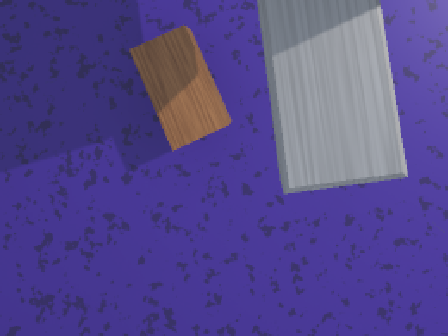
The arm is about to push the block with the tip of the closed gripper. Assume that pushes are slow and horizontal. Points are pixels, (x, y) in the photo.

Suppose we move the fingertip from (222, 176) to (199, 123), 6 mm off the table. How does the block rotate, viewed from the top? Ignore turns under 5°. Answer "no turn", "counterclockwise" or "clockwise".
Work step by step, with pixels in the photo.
In the photo, it goes mostly up.
The center of mass is at (182, 86).
The push's line passes through the center of mass.
Pushing up, through the center of mass, slides it with almost no turn.
Answer: no turn
